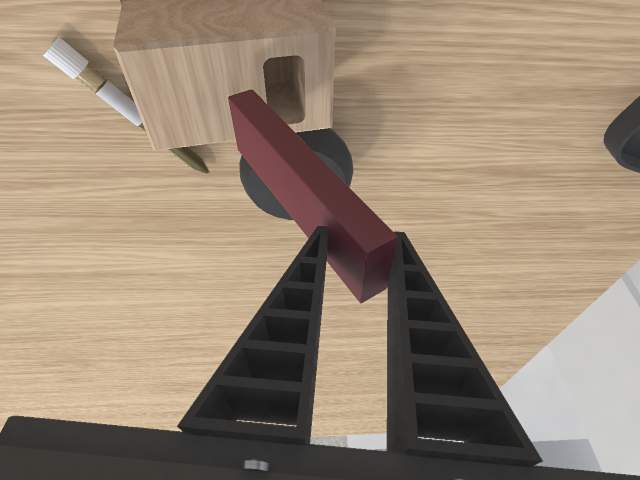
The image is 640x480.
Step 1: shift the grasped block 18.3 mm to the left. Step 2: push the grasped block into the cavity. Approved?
Not yet. That move goes the wrong way. Swing the grasped block's back end 20° to the left, pivoting on its tip. Move the grasped block 18.3 mm to the right. Then push it straight in.
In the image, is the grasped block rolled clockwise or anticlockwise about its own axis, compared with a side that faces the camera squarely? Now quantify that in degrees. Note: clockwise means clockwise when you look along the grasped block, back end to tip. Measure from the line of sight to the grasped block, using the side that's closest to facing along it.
clockwise, 27°
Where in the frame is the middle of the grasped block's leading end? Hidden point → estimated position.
[245, 121]
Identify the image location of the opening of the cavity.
[285, 92]
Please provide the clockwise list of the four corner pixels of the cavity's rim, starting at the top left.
[262, 58], [304, 54], [305, 122], [269, 126]
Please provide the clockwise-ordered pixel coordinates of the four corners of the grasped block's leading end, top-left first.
[227, 96], [252, 88], [260, 142], [237, 151]
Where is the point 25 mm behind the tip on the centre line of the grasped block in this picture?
[275, 155]
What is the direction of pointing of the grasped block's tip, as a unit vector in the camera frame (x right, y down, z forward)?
[-0.54, -0.63, 0.56]
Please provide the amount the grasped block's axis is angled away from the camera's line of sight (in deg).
39°
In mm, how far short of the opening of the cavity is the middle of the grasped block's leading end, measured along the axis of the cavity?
10.5 mm
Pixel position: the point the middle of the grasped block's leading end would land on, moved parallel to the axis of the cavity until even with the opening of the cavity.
[242, 106]
